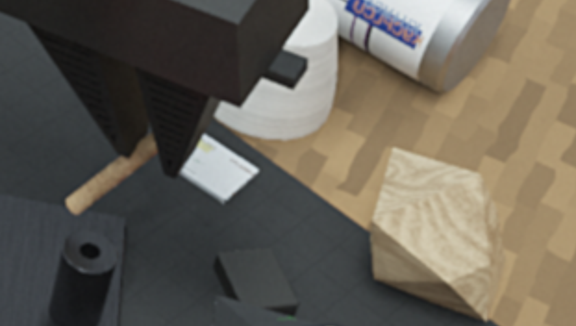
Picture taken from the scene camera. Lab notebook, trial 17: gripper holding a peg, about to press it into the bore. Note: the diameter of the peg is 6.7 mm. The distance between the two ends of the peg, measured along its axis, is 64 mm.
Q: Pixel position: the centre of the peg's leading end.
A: (73, 206)
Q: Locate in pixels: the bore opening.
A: (90, 251)
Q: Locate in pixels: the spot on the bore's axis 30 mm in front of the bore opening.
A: (104, 192)
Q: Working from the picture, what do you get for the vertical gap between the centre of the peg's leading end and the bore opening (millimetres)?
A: 10.2
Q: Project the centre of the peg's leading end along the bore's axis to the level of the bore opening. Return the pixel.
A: (68, 225)
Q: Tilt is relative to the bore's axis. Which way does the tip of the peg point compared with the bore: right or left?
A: Left
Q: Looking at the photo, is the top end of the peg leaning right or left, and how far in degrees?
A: Right, 32°
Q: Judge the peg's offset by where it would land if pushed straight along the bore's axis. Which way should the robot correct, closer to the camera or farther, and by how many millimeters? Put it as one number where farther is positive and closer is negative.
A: -9.1 mm
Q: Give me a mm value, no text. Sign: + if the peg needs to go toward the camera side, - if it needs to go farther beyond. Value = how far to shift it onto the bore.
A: 9.1
